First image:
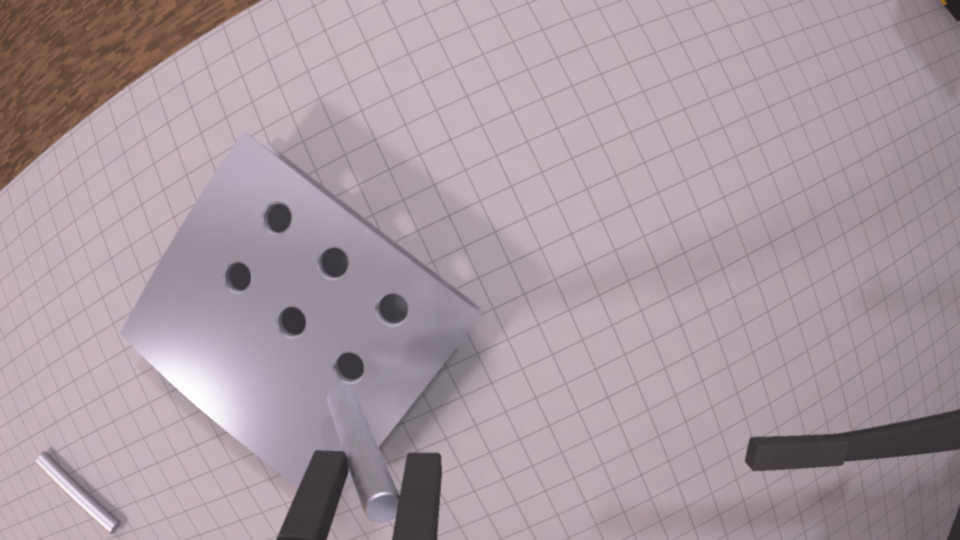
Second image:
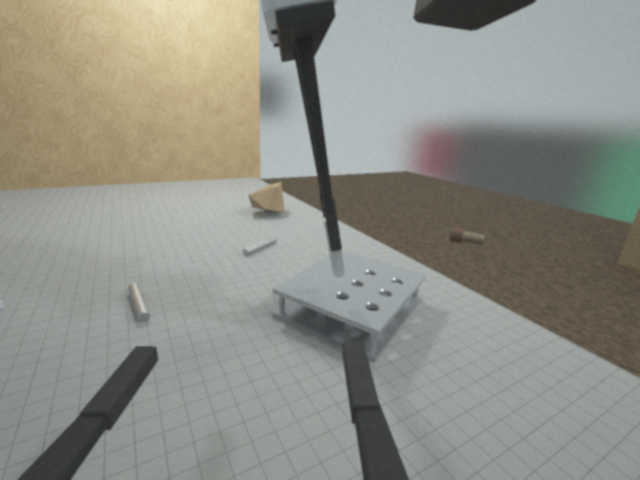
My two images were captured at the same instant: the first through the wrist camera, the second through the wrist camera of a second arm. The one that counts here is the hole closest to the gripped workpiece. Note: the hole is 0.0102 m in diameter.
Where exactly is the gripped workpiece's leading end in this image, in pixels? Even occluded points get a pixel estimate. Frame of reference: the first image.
[341, 396]
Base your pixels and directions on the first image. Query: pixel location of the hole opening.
[349, 367]
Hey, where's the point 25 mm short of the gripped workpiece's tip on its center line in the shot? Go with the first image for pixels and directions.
[357, 440]
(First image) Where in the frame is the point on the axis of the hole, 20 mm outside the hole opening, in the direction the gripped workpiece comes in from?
[334, 382]
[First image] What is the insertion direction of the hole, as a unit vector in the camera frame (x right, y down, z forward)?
[-0.01, -0.07, 1.00]
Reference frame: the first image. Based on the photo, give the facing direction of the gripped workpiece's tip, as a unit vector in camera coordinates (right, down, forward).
[-0.39, -0.28, 0.88]
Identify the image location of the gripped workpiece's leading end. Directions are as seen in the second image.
[338, 273]
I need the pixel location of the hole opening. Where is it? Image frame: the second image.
[342, 295]
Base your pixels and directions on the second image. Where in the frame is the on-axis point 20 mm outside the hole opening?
[344, 272]
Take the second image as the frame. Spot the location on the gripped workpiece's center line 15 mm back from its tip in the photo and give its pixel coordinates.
[336, 259]
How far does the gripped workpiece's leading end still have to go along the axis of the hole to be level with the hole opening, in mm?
20.2 mm
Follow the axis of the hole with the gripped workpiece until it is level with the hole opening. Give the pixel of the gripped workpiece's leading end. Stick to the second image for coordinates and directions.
[337, 297]
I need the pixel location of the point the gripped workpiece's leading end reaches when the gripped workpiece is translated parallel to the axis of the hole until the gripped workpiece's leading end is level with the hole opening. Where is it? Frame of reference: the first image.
[355, 380]
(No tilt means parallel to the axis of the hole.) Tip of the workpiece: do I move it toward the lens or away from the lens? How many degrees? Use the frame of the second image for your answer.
Toward the lens, 24°
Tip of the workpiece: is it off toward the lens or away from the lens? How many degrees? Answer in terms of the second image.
Away from the lens, 24°
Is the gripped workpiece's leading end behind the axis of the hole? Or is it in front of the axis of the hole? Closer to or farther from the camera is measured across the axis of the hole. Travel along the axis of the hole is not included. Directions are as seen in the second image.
In front
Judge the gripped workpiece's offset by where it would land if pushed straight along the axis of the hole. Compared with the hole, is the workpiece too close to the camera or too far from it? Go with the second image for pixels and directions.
Too close
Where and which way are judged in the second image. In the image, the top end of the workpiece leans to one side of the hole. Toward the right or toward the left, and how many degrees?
Toward the left, 8°
